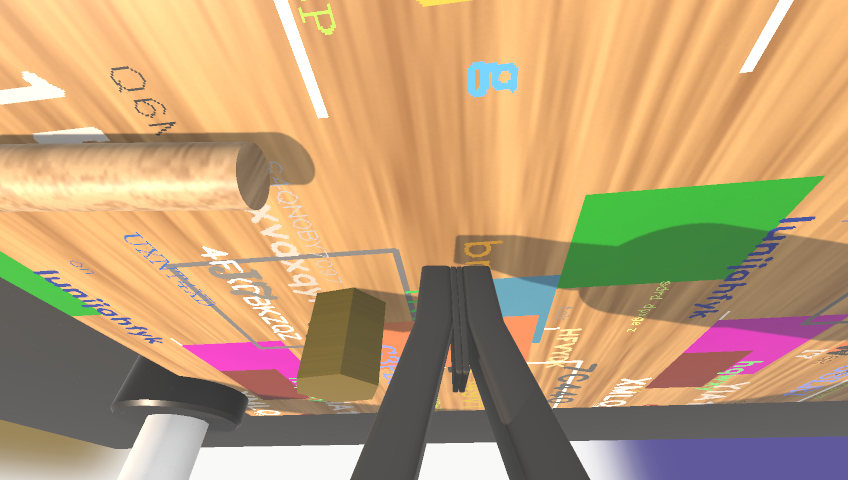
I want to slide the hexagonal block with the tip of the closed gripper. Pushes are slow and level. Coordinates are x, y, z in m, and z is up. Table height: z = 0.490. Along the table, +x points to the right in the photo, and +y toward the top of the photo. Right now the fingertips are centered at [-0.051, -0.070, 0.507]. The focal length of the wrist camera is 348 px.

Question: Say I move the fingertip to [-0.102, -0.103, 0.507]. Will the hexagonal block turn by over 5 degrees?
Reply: Yes

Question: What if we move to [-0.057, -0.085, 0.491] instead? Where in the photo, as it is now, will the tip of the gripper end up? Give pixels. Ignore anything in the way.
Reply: [435, 269]
